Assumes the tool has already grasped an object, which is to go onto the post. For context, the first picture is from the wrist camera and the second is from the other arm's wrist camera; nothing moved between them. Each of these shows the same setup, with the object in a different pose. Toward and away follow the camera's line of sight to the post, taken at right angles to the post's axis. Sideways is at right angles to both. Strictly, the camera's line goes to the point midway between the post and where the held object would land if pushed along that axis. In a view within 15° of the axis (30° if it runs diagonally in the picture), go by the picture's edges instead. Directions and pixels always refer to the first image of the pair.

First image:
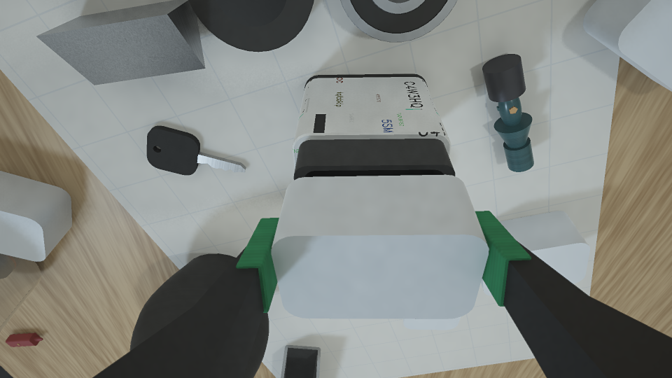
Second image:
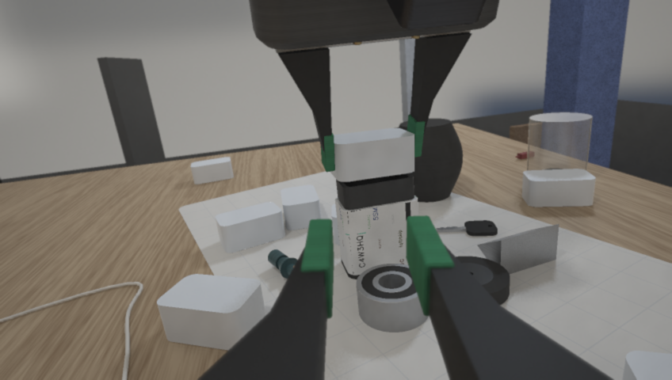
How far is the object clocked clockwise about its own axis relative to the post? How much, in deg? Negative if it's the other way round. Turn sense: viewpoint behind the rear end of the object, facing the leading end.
-1.6
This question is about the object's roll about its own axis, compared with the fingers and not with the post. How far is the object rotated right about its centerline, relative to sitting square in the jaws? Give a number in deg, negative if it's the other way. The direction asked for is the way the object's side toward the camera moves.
-0.1
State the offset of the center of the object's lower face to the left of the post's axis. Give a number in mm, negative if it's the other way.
0
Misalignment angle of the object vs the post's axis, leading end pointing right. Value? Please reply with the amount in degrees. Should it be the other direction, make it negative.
1.4
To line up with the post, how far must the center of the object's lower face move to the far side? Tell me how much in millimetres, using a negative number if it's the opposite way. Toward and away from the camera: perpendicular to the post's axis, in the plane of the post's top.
-4
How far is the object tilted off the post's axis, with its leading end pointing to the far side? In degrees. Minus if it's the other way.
0.8
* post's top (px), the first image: (373, 202)
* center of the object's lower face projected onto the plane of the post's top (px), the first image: (373, 211)

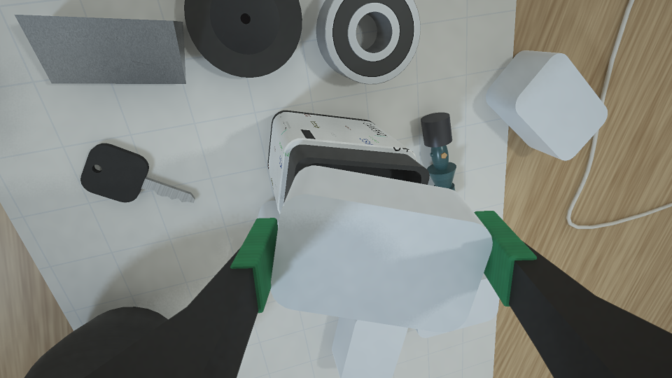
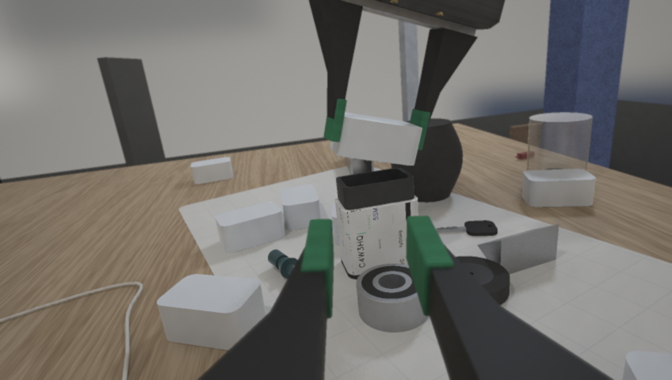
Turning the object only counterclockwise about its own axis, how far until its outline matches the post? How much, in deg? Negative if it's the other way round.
0.9
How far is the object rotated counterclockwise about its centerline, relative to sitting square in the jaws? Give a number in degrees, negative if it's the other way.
-12.5
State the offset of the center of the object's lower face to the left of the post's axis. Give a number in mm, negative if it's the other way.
2
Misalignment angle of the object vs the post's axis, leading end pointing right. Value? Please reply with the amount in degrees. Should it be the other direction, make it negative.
10.9
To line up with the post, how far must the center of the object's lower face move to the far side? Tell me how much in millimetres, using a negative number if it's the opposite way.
-2
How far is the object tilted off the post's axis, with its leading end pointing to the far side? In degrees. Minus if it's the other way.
11.0
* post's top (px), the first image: (360, 201)
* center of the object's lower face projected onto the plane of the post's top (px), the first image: (359, 207)

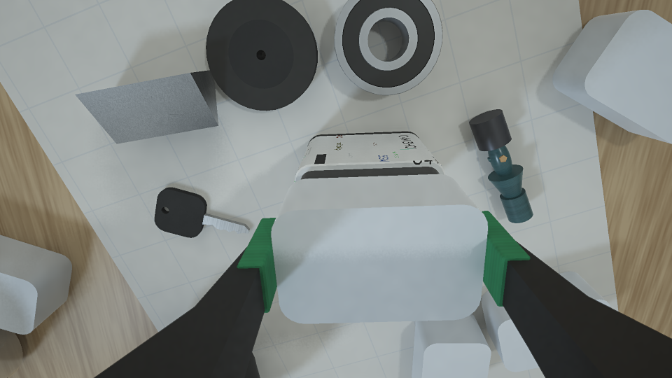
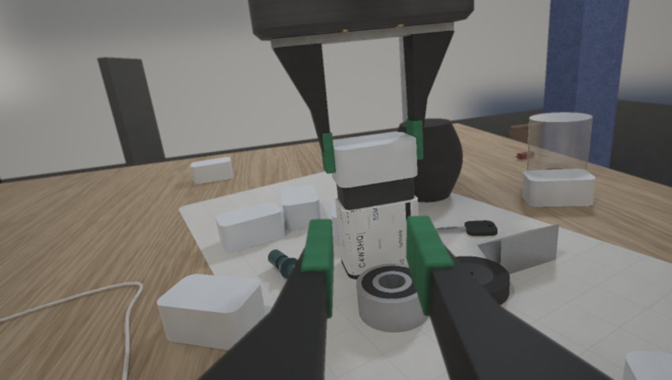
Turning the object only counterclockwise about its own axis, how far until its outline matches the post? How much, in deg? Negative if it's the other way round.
0.0
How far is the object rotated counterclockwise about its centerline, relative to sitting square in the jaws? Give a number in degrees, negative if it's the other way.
0.0
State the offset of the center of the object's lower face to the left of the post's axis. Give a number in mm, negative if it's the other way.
0
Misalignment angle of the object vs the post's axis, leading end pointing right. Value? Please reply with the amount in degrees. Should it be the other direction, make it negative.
0.0
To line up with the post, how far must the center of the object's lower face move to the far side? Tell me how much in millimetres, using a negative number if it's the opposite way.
0
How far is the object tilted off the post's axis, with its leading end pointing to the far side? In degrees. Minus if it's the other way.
0.0
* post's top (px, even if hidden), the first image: (372, 225)
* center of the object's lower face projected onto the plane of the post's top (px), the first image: (372, 225)

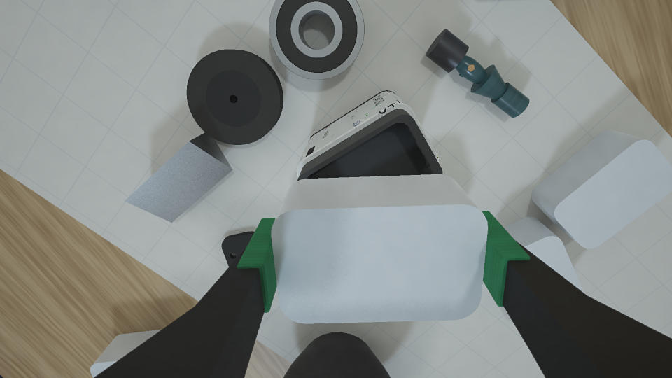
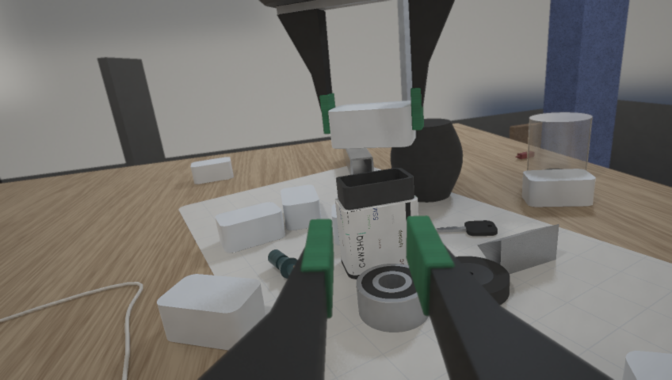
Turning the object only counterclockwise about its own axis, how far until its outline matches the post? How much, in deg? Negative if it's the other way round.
29.8
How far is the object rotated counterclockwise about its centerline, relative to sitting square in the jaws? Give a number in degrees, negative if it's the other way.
0.0
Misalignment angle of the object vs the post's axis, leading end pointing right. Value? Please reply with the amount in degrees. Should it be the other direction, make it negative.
0.0
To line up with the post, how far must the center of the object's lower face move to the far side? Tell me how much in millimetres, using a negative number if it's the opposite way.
-9
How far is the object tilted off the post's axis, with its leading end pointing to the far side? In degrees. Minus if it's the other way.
0.0
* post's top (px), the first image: (369, 178)
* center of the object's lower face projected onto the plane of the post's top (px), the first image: (369, 201)

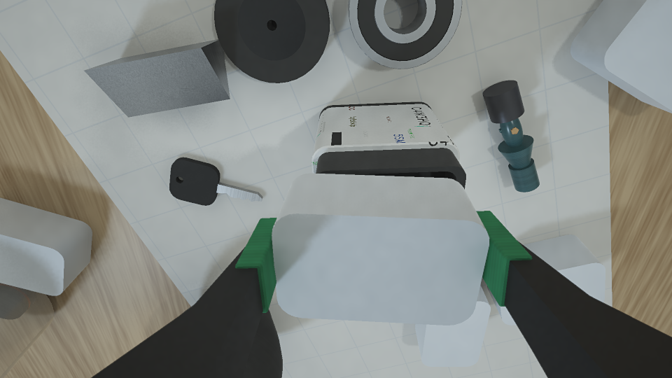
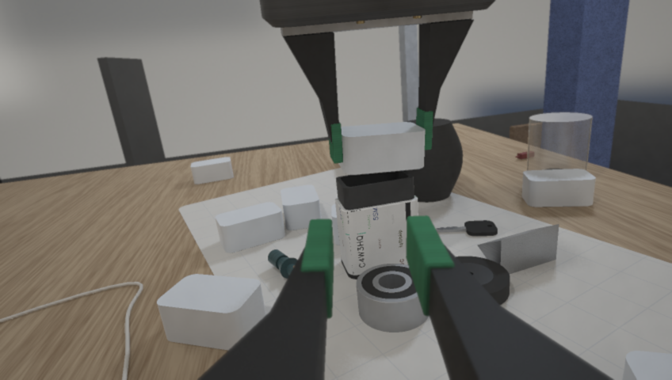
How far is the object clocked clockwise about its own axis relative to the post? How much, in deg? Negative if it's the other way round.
3.2
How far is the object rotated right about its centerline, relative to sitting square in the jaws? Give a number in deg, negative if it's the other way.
3.2
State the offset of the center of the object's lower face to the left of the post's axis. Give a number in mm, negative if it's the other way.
6
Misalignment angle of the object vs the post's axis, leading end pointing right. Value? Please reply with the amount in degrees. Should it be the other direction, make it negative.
2.3
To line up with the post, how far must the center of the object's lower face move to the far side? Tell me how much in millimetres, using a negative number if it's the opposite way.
0
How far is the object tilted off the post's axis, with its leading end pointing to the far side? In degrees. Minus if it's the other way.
3.0
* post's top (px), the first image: (389, 207)
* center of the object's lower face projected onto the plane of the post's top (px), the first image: (373, 210)

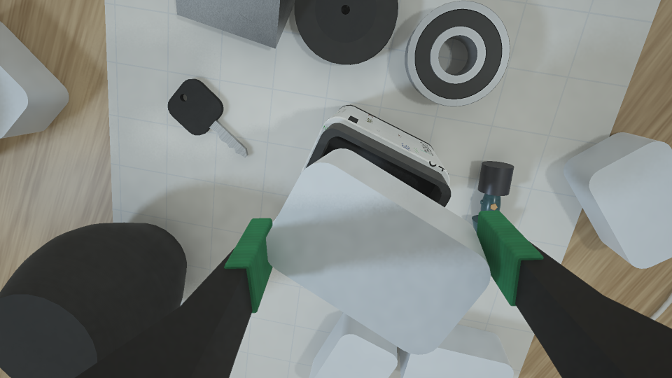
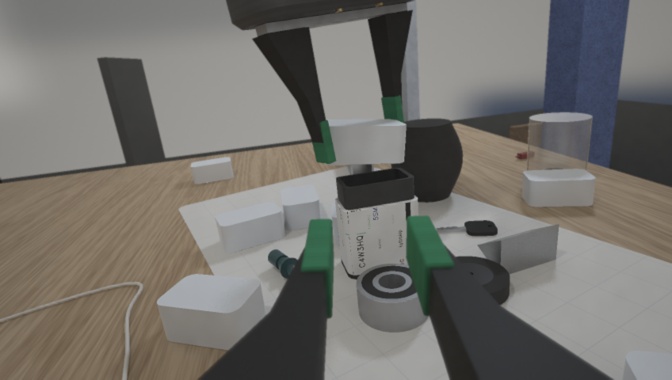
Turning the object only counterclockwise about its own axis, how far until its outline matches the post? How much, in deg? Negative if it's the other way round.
3.5
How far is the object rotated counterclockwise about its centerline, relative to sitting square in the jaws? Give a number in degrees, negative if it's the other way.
-32.1
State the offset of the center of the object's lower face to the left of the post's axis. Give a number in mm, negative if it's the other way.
-4
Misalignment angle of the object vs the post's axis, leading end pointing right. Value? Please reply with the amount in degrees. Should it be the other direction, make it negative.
5.7
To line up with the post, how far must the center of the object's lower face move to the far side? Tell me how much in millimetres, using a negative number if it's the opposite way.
-8
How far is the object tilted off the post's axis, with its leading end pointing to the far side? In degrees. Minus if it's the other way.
2.7
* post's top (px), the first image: (372, 193)
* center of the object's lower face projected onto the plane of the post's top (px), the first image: (381, 214)
